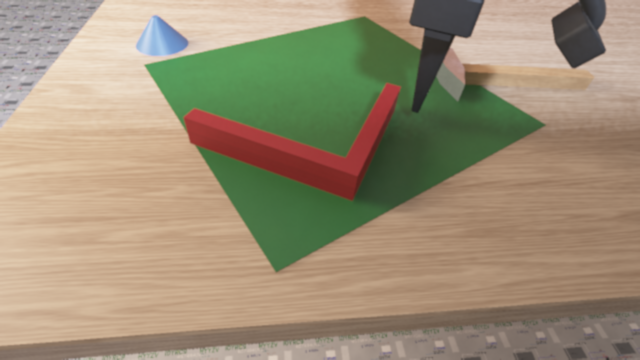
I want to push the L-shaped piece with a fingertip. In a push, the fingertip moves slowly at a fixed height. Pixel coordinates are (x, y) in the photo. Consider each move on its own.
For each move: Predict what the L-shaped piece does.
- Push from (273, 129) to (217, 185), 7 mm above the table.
It slides, and turns counterclockwise by about 30° (seen from above).
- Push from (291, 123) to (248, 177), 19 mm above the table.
It slides, and turns counterclockwise by about 20° (seen from above).
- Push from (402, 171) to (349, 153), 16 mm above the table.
It slides along with almost no turn.
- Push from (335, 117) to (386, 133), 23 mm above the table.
It slides, and turns clockwise by about 10° (seen from above).
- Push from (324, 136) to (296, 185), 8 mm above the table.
It slides along with almost no turn.
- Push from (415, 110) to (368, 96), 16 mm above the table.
It slides, and turns counterclockwise by about 15° (seen from above).
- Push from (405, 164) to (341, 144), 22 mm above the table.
It slides along with almost no turn.
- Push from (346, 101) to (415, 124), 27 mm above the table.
It slides, and turns clockwise by about 20° (seen from above).
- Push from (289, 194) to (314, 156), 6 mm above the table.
It slides along with almost no turn.
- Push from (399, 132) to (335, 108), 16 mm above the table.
It slides, and turns counterclockwise by about 25° (seen from above).
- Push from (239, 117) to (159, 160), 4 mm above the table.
It slides, and turns counterclockwise by about 15° (seen from above).
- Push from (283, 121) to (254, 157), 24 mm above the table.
It slides, and turns counterclockwise by about 15° (seen from above).
